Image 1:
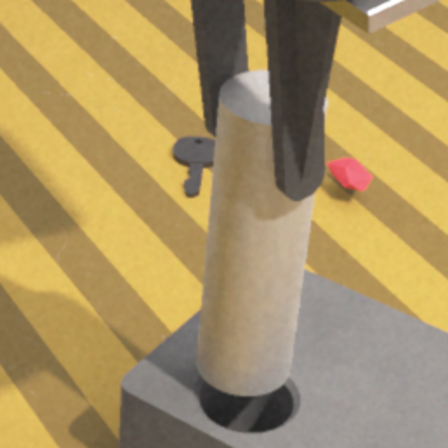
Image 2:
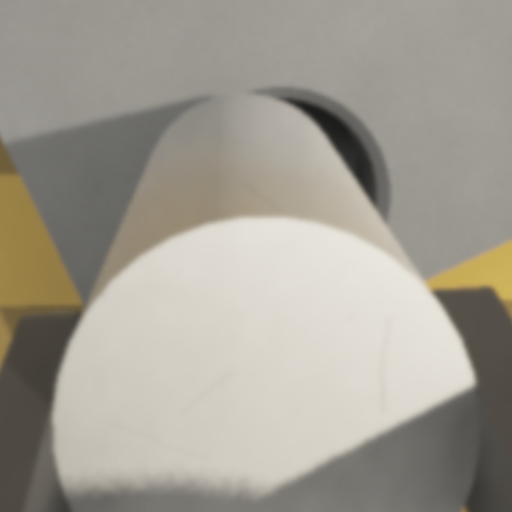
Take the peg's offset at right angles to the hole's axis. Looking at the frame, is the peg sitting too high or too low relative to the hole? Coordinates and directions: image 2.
Too high

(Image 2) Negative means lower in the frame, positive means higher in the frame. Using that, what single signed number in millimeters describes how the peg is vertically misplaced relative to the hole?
+2 mm

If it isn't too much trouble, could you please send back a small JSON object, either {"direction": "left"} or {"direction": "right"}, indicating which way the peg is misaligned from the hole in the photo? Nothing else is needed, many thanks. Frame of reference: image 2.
{"direction": "left"}

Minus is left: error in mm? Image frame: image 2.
-7 mm

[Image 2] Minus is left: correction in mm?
7 mm
